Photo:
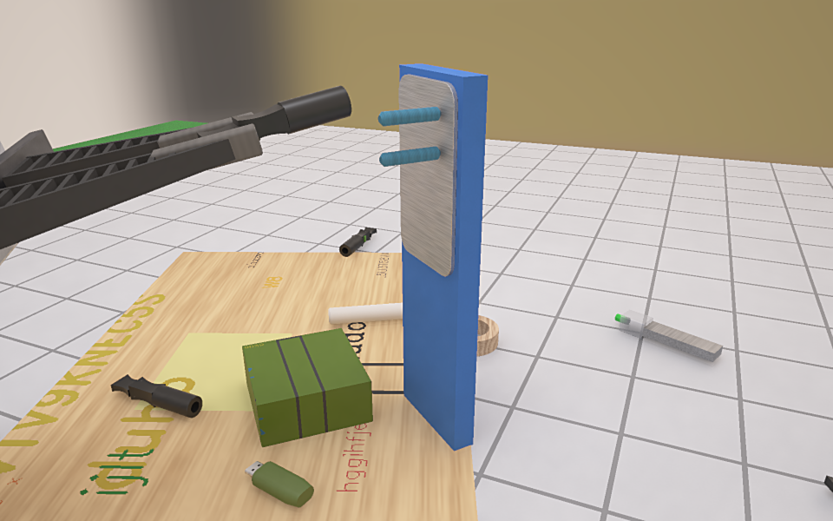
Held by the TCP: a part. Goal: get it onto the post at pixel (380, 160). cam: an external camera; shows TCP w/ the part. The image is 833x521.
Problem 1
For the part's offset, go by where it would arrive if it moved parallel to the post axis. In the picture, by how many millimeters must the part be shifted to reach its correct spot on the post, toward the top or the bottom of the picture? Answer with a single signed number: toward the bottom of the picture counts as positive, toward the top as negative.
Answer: +23.3 mm
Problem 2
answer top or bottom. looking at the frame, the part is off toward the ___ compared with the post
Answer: top
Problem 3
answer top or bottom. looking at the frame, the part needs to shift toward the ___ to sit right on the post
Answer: bottom
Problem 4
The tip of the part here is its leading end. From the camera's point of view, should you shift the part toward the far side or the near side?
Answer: The far side
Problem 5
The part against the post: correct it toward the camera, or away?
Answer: away
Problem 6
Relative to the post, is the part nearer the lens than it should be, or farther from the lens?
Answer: Nearer
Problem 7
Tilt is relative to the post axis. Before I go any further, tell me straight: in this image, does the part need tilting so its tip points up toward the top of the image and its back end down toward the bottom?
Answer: No
